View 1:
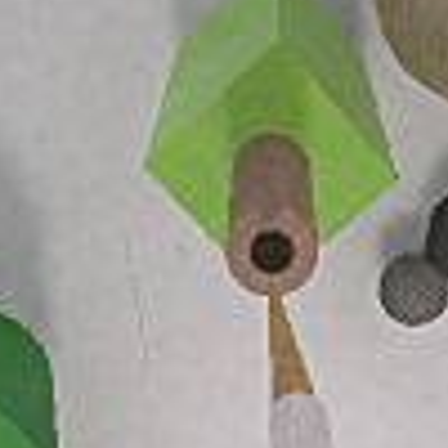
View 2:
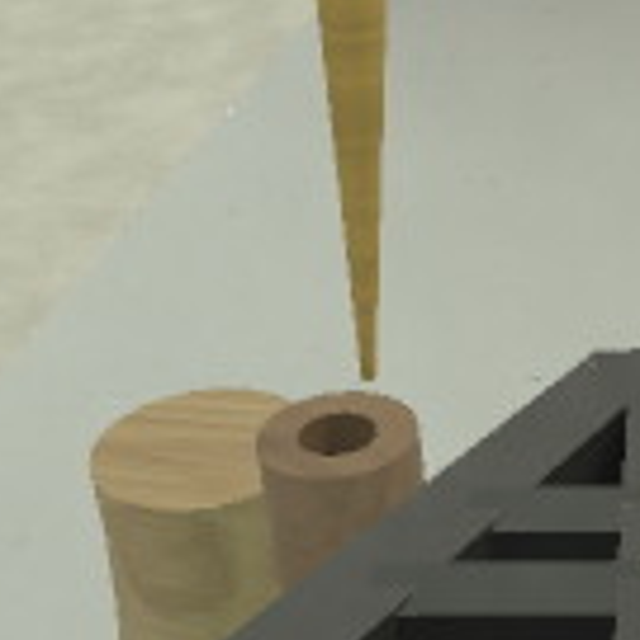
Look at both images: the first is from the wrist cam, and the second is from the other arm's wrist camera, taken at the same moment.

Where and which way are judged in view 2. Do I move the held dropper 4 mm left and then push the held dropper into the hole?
No. Swing the held dropper's rear end 4° left and 4° closer to the camera, pivoting on its leading end. Then make that move, and slide it straight in.
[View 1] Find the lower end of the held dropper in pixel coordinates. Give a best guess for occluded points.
(272, 285)
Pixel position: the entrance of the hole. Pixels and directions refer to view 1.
(271, 252)
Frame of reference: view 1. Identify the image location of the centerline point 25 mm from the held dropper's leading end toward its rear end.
(284, 351)
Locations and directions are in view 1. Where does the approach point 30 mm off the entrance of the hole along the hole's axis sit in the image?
(272, 316)
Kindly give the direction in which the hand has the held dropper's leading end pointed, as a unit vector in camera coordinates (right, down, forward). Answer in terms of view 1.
[-0.08, -0.57, 0.82]
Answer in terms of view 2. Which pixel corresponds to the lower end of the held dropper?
(368, 378)
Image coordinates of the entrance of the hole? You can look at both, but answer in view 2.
(337, 433)
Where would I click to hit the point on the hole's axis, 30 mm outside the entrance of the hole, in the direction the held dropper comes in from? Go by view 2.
(302, 173)
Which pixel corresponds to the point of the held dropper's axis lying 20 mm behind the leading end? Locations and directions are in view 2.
(360, 197)
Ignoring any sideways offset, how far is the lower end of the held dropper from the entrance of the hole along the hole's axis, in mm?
6 mm
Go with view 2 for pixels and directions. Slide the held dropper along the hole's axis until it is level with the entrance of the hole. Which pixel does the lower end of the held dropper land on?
(375, 430)
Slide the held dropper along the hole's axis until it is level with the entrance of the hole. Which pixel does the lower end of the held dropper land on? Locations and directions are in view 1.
(272, 273)
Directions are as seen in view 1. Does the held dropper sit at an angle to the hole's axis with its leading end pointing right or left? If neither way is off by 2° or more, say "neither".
Left
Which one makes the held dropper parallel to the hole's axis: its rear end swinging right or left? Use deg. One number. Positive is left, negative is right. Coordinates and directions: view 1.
4
